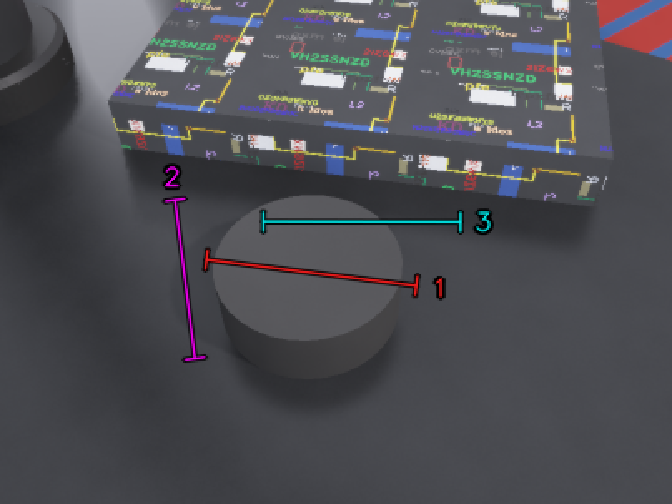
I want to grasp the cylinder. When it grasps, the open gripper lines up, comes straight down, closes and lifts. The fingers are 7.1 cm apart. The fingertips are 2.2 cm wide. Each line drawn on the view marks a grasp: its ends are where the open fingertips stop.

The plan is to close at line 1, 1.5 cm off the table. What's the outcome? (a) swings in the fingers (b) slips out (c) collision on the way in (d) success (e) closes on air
d
